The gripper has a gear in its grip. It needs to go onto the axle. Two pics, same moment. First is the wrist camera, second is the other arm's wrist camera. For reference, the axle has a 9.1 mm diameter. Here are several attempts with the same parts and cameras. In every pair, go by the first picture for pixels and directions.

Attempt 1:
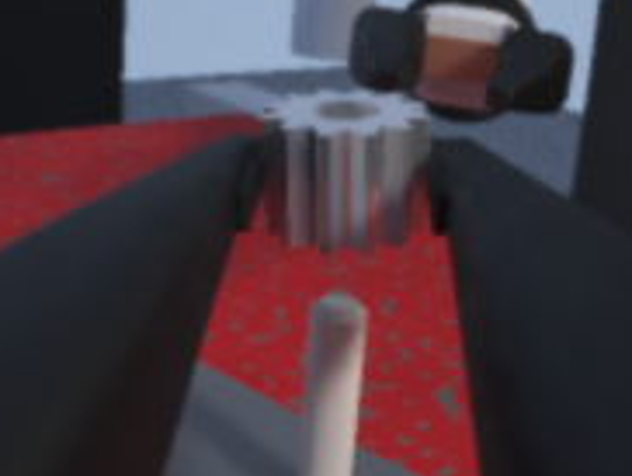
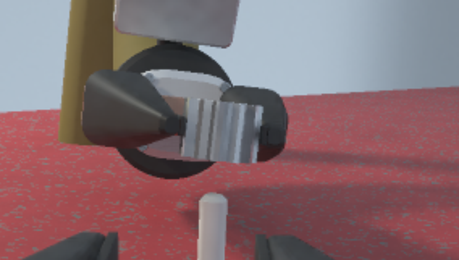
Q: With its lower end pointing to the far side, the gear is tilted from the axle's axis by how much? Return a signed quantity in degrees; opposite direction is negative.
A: 3.8
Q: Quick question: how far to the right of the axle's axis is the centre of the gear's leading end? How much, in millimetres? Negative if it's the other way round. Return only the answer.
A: 0
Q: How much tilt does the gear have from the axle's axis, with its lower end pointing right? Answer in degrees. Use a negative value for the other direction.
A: 4.6
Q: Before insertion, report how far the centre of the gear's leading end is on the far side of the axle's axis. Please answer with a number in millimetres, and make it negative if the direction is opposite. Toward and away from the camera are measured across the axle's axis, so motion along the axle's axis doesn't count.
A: 2

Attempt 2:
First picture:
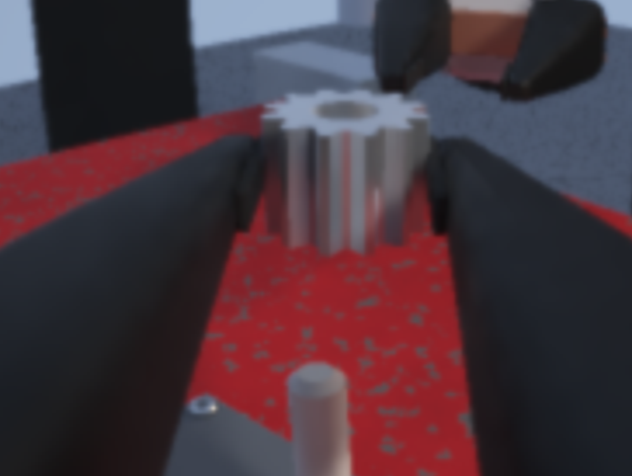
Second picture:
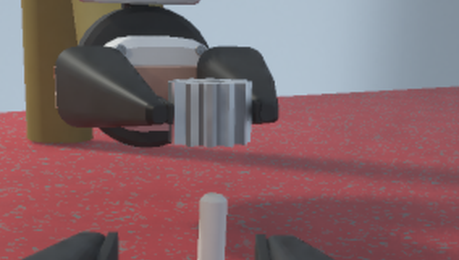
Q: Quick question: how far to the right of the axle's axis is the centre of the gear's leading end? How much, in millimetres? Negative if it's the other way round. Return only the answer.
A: 6
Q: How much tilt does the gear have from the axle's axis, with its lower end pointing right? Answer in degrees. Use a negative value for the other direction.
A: -2.3
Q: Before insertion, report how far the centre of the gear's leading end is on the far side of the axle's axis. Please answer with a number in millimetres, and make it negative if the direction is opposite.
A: 12

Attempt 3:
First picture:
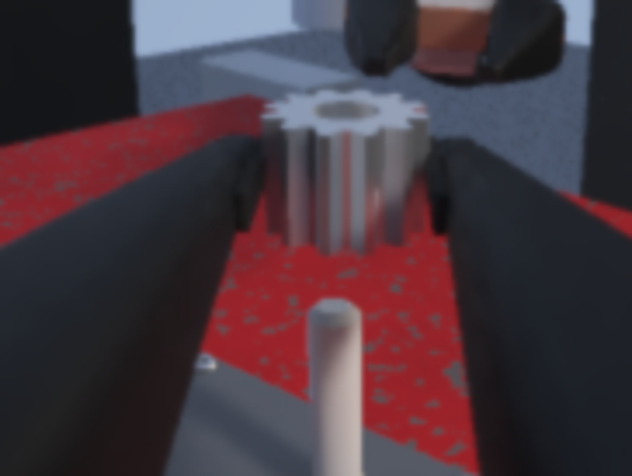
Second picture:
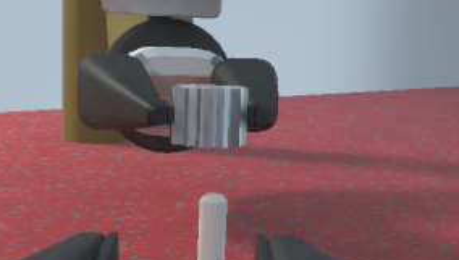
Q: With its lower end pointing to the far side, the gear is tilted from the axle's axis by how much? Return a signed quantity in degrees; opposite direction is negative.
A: 0.8
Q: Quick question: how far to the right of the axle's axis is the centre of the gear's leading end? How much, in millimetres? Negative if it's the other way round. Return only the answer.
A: 2
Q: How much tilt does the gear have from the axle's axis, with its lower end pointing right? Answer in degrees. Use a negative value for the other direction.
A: -0.6
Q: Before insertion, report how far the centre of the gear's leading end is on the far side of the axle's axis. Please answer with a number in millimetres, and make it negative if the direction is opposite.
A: -4

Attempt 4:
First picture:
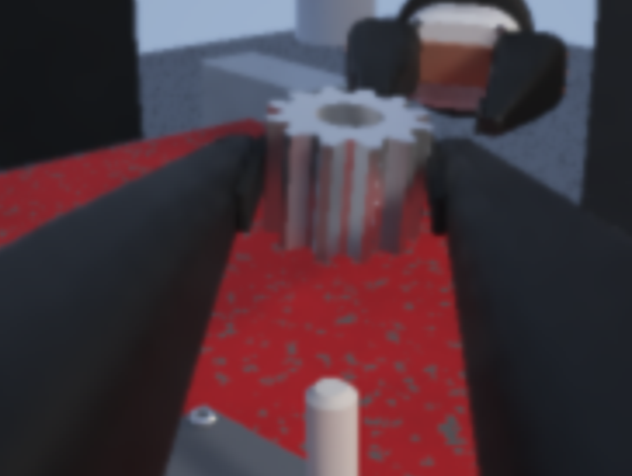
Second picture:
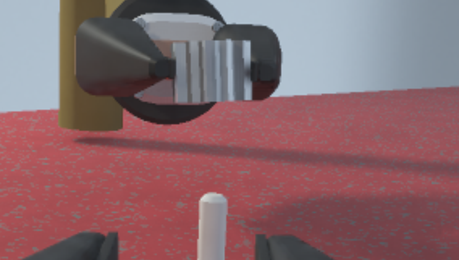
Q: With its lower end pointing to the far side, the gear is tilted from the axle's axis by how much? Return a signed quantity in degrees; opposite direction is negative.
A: 4.7
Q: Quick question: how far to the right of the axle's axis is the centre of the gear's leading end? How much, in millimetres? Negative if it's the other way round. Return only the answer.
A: 2
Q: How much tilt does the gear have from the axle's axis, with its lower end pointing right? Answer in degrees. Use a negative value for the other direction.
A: -3.8
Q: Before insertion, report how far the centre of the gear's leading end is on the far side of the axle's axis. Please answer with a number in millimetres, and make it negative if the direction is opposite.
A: 0

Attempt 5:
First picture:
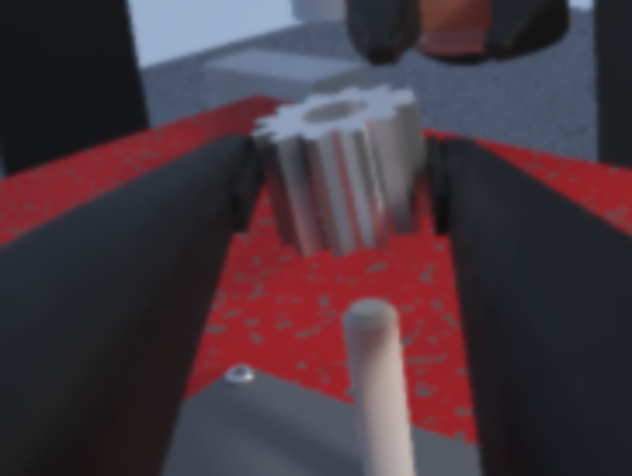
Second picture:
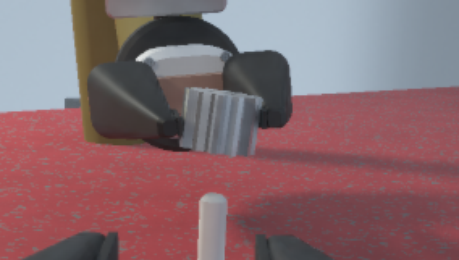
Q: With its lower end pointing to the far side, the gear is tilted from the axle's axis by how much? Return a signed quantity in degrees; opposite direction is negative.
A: -0.8
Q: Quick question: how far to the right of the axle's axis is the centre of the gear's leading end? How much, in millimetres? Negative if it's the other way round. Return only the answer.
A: 0
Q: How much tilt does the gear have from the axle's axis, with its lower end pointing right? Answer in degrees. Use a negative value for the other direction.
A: 5.1
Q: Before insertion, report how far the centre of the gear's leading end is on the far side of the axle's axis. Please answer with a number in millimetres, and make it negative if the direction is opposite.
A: 0
